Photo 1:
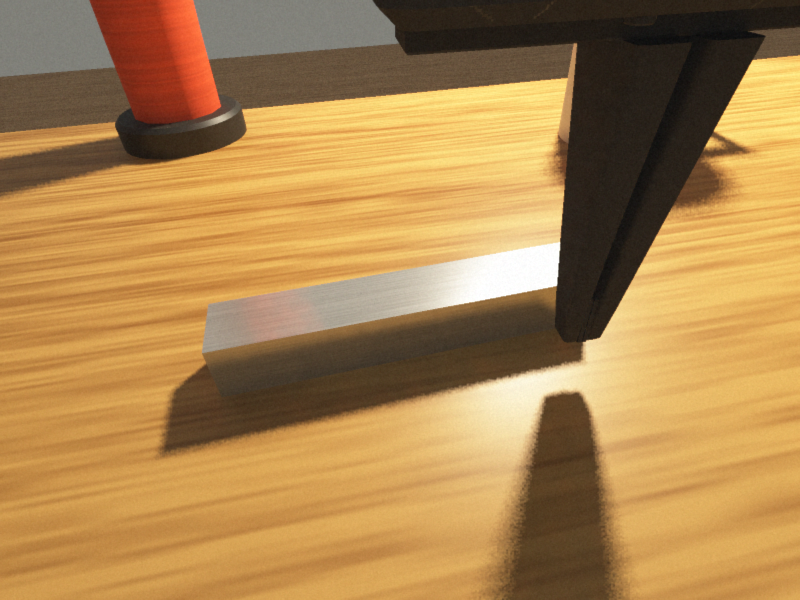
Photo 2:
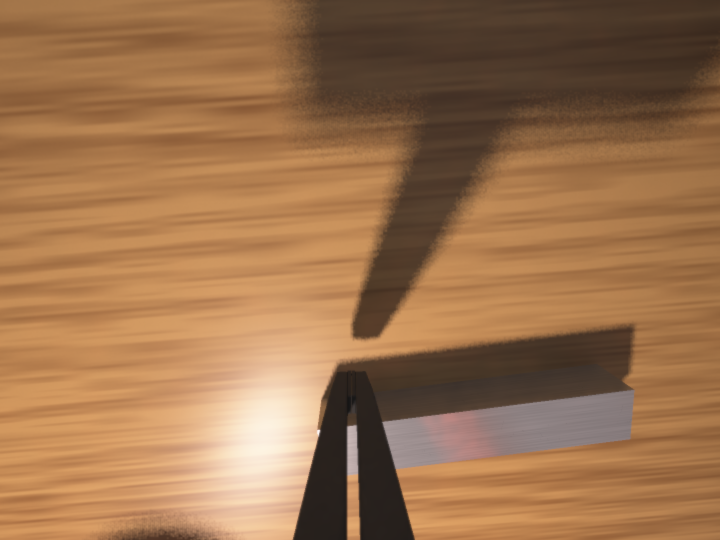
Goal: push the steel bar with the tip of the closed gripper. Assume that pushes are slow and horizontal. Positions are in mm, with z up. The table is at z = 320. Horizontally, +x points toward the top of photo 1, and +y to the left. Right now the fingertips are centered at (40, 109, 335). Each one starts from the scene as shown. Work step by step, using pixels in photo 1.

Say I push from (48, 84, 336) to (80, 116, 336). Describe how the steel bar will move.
Center of mass: (405, 313)
Path: (645, 313) to (528, 261)
Looking along the push, its line passes 51 mm right of the center of mass.
Pushing on the right turns it counterclockwise.
Answer: It slides, and turns counterclockwise by about 20° (seen from above).

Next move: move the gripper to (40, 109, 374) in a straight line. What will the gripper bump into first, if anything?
Path of the gripper's tip: (576, 334) to (606, 228)
Height above the table: 15 mm to 54 mm
Nothing is in the way.
Answer: Nothing

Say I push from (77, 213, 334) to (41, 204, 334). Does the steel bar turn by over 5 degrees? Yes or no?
Center of mass: (405, 313)
Path: (281, 279) to (286, 343)
Looking along the push, its line passes 42 mm right of the center of mass.
Pushing on the right turns it counterclockwise.
Answer: Yes

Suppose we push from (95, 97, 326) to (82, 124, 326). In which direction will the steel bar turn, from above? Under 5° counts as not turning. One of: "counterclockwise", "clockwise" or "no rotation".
Center of mass: (405, 313)
Path: (562, 259) to (504, 280)
Looking along the push, its line passes 4 mm right of the center of mass.
That leaves almost no lever to turn it.
Answer: no rotation

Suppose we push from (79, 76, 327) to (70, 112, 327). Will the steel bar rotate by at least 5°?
Center of mass: (405, 313)
Path: (625, 278) to (542, 294)
The line of the push goes through the center of mass.
That leaves almost no lever to turn it.
Answer: No.

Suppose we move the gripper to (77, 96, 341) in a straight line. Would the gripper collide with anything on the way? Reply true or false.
Path of the gripper's tip: (576, 334) to (585, 253)
Height above the table: 15 mm to 21 mm
After 16 mm, a finger hits the steel bar at (562, 284).
Answer: true
